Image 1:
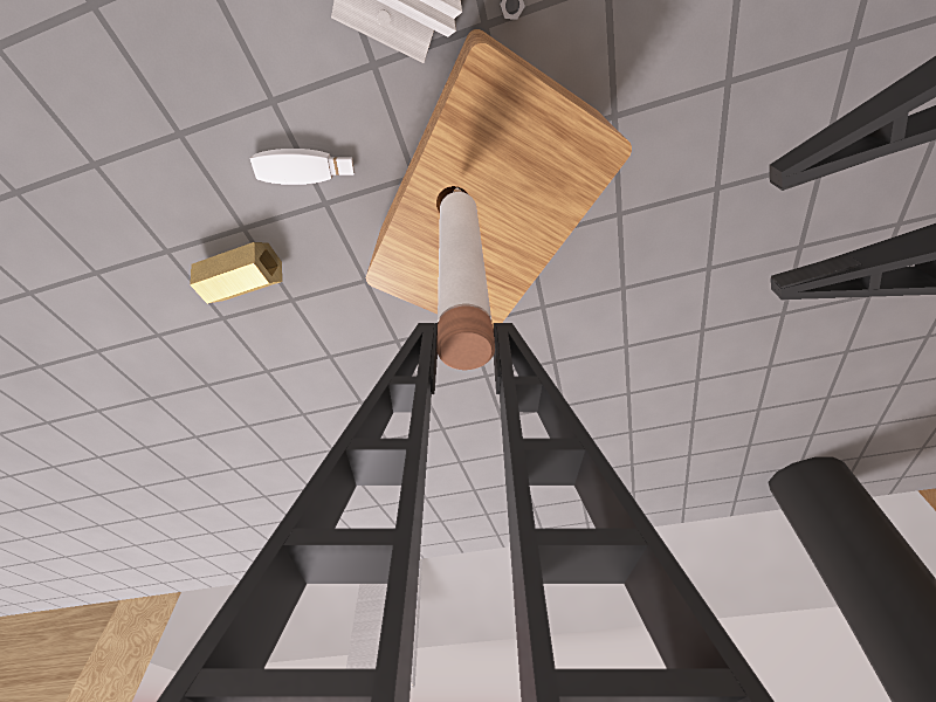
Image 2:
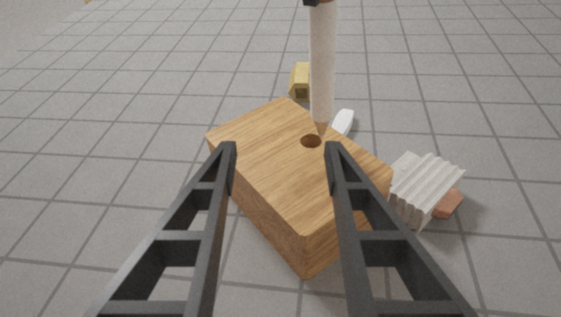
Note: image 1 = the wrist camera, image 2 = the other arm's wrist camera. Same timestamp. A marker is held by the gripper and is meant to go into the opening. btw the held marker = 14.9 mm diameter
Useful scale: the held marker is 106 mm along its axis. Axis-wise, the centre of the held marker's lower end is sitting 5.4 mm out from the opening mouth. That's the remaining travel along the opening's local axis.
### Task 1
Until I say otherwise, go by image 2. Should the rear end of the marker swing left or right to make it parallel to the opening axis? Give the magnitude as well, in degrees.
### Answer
Right, 1.0°

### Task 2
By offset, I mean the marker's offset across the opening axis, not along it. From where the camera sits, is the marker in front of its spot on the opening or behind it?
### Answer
in front

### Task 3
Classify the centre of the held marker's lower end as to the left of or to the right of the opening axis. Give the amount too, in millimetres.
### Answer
Right, 7.5 mm

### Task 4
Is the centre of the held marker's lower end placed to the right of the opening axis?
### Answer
Yes

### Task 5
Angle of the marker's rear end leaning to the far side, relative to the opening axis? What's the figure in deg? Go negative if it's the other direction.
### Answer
-1.1
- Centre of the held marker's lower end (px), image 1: (457, 189)
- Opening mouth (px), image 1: (453, 203)
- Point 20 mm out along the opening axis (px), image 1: (453, 222)
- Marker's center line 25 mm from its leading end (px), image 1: (458, 214)
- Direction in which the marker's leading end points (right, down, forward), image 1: [-0.04, -0.66, 0.75]
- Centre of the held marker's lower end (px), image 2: (321, 139)
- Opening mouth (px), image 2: (311, 140)
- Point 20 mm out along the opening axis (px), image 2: (311, 118)
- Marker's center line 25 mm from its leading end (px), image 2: (321, 110)
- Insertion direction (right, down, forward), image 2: [0.06, 0.72, 0.69]
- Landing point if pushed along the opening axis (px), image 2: (321, 145)
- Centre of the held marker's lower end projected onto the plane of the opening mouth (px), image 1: (457, 185)

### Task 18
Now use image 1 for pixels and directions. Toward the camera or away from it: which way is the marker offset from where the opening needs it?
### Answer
Toward
